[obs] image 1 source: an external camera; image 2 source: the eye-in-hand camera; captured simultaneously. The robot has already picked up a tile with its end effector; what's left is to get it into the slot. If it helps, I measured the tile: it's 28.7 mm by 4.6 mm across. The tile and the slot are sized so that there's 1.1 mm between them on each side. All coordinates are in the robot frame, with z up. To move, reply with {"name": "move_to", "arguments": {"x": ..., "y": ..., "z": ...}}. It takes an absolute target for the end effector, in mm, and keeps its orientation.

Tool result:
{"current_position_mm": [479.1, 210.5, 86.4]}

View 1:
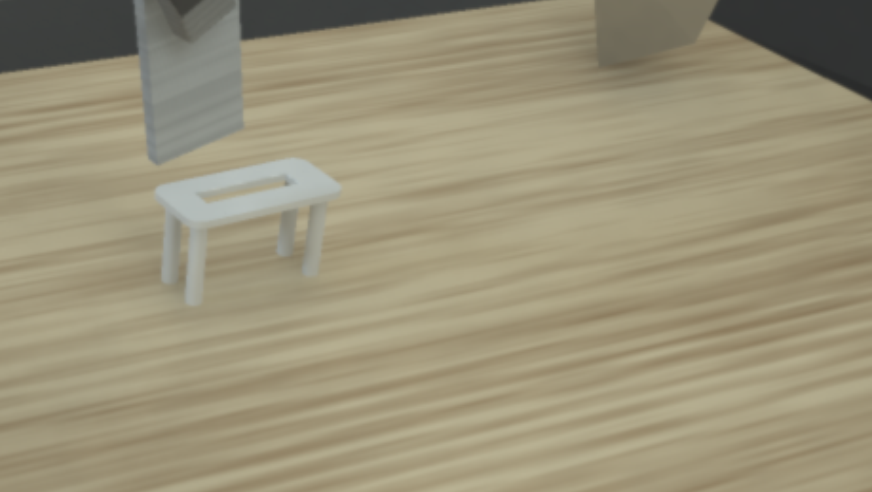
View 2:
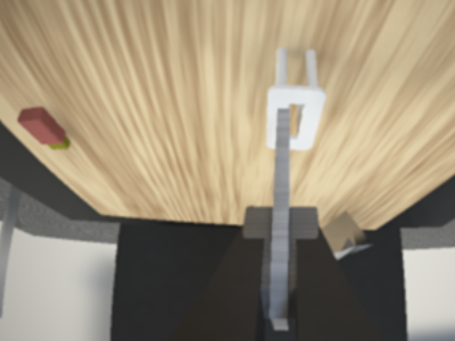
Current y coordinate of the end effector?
210.5 mm

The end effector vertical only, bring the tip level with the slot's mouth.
{"name": "move_to", "arguments": {"x": 479.1, "y": 210.5, "z": 66.4}}

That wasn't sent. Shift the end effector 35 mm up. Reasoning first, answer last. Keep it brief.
Now at [479.1, 210.5, 86.4]
Move by [0.0, 0.0, 35.0]
x: 479.1 + 0.0 = 479.1
y: 210.5 + 0.0 = 210.5
z: 86.4 + 35.0 = 121.4
So: {"name": "move_to", "arguments": {"x": 479.1, "y": 210.5, "z": 121.4}}
